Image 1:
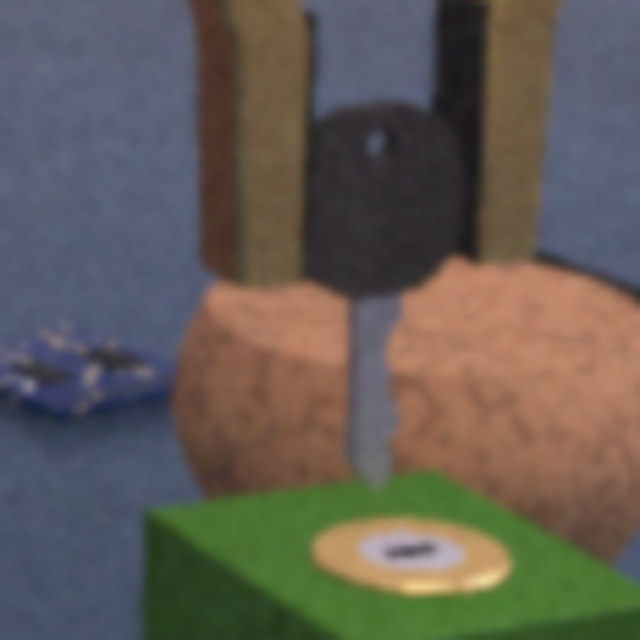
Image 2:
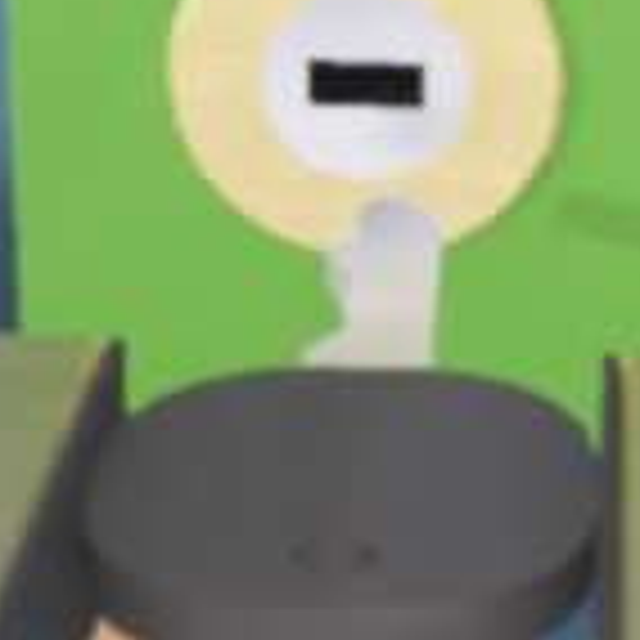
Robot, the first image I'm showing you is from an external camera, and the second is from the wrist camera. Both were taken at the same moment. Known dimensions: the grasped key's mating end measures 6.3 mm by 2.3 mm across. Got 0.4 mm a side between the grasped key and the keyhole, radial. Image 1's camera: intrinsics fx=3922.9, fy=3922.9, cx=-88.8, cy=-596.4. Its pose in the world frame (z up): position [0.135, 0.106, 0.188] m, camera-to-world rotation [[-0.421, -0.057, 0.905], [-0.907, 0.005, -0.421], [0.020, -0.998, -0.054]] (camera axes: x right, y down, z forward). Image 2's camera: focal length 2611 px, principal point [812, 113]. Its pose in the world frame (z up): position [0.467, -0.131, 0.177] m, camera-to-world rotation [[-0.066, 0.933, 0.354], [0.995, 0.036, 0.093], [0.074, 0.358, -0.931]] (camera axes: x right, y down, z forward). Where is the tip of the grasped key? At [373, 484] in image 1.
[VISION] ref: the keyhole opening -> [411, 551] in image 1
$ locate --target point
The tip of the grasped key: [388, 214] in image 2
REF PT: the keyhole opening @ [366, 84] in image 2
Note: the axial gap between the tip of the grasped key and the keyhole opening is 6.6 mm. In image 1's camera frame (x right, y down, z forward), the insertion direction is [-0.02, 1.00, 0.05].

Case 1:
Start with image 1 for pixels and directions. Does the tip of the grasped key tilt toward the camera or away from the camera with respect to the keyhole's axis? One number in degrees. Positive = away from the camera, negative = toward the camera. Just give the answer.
0.7

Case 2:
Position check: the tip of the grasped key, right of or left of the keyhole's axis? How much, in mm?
Left, 4.6 mm

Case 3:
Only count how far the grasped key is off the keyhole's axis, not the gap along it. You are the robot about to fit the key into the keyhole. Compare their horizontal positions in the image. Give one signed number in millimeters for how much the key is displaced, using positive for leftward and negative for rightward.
+4.6 mm

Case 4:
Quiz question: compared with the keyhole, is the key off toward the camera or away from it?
Away from it

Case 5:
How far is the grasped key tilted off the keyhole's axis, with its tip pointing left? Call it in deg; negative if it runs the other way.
-1.1

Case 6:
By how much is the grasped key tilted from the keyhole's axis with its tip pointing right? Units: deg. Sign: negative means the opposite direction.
1.1

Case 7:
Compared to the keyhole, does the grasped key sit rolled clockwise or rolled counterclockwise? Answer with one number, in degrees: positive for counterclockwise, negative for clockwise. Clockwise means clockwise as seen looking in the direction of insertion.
0.0
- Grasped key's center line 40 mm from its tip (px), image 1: [375, 154]
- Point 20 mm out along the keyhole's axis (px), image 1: [415, 385]
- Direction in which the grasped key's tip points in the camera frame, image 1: [0.00, 1.00, 0.06]
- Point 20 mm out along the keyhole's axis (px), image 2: [334, 214]
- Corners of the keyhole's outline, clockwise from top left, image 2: [306, 58], [426, 62], [425, 109], [306, 105]
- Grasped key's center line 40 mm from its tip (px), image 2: [340, 569]
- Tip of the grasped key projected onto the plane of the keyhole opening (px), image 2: [396, 172]
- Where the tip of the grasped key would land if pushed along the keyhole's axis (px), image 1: [372, 538]

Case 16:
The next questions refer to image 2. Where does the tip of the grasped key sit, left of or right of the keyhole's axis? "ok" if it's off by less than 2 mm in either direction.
Right

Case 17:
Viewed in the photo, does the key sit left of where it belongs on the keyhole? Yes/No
No
